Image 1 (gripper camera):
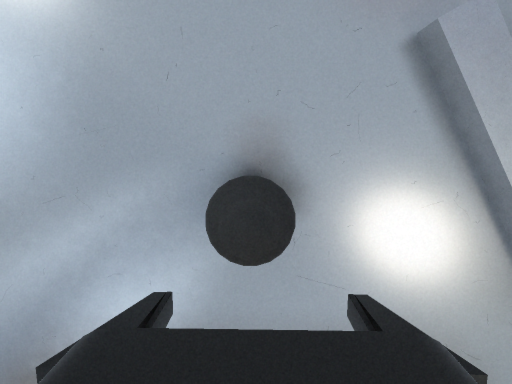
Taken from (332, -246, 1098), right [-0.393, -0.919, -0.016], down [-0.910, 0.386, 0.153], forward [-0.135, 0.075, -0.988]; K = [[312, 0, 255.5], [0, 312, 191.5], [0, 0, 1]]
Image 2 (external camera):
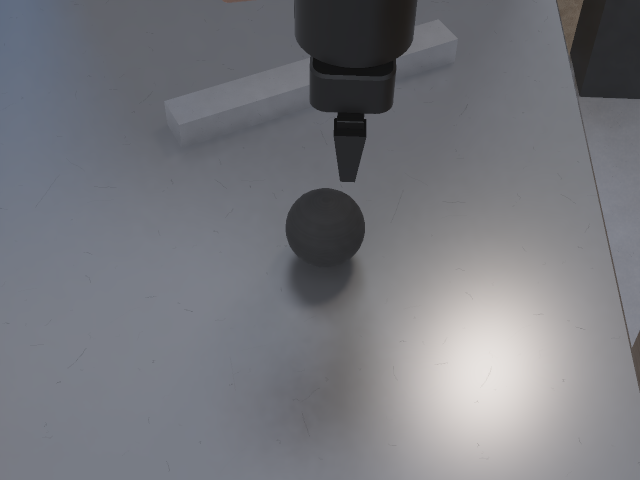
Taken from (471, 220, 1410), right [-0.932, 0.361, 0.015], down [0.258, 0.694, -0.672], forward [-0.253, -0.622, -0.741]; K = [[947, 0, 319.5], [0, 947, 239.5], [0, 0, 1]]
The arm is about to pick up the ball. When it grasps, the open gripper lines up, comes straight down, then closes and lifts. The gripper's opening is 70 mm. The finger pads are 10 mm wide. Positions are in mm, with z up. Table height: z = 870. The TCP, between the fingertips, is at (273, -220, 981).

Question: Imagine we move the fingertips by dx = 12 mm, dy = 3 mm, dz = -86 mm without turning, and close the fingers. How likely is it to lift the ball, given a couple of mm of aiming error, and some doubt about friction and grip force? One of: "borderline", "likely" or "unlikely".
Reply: likely
